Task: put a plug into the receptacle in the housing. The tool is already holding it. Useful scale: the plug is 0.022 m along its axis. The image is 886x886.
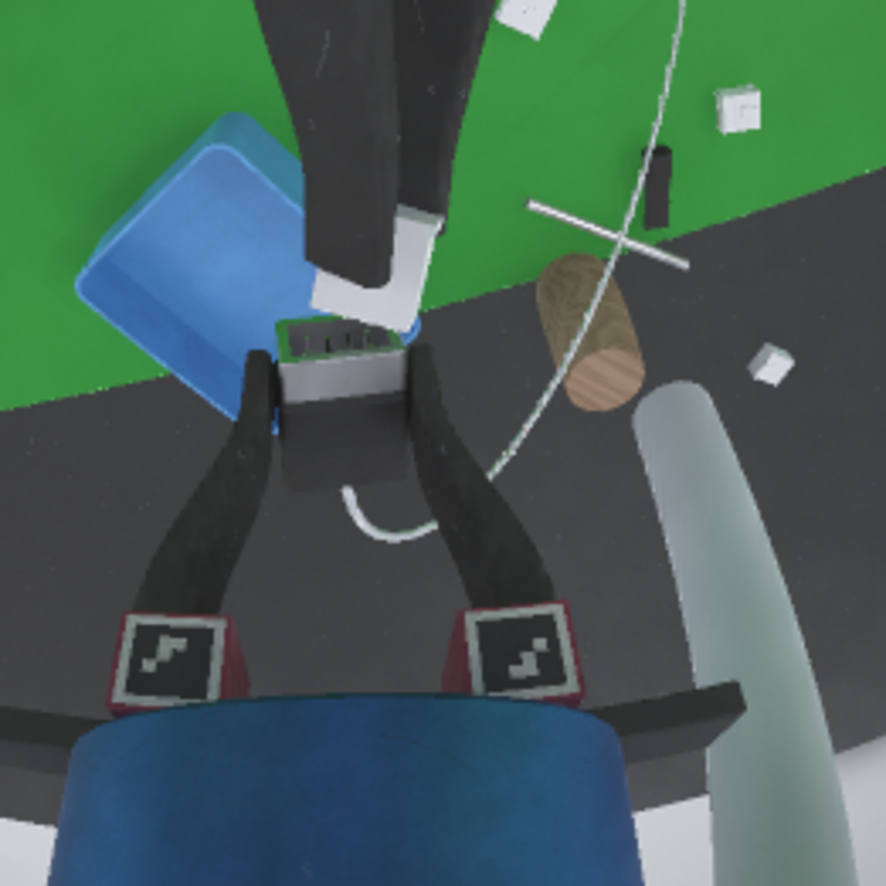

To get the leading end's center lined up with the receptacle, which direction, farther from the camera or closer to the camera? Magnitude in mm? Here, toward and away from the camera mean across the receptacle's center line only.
Farther, 0.8 mm

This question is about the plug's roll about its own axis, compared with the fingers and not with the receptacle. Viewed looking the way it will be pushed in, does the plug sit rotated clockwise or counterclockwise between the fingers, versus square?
counterclockwise

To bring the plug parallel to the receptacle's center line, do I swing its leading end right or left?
Right

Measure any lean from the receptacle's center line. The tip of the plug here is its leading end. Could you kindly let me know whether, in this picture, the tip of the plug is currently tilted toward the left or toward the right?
The tip is tilted toward the left.

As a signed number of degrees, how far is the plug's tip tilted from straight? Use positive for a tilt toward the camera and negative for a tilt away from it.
+13°

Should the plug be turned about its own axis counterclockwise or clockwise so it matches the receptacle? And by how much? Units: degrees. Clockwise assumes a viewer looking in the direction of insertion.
Counterclockwise, 23°

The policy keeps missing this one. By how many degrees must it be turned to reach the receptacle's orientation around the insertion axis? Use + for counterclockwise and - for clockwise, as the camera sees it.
23°
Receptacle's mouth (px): (338, 335)
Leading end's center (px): (364, 312)
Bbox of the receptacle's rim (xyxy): [286, 314, 392, 356]
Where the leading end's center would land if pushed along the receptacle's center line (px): (365, 336)
